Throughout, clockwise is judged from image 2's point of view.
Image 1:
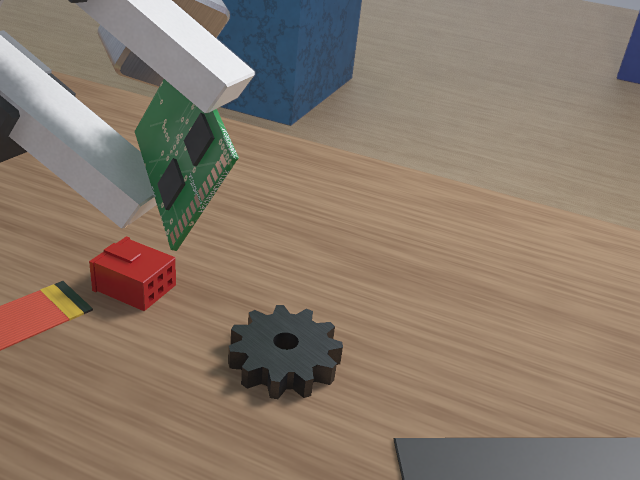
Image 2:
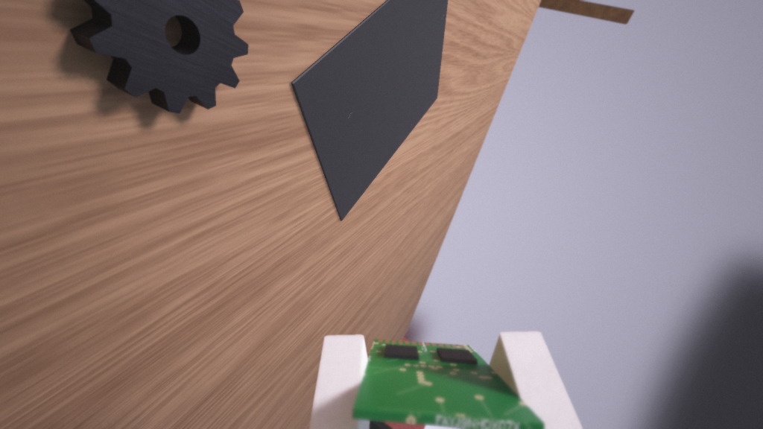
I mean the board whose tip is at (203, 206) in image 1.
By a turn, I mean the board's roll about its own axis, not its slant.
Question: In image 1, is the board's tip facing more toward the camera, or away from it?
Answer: Toward
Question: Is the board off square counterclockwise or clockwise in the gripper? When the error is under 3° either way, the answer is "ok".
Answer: Clockwise
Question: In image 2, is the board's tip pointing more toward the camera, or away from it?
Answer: Away
